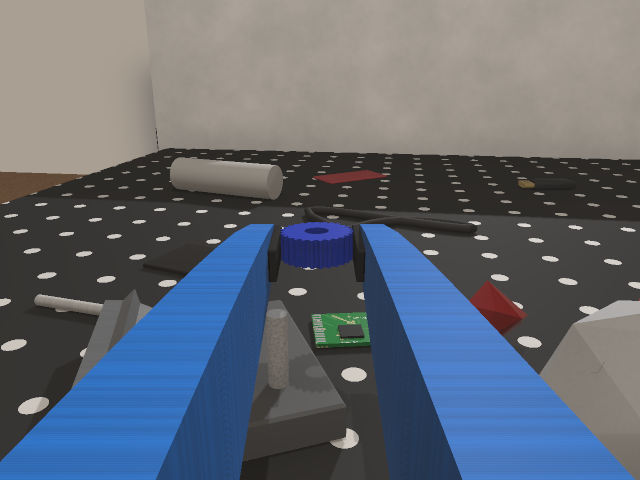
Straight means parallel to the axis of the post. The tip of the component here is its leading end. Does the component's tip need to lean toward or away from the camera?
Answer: It needs to lean away from the camera.
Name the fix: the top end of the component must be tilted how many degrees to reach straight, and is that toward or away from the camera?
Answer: 2 degrees toward the camera
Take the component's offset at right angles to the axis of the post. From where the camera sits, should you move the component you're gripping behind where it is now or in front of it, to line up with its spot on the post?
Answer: In front
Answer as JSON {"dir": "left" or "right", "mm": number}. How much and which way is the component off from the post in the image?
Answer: {"dir": "right", "mm": 11.8}
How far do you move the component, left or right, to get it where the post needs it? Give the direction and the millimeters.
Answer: 11.8 mm left
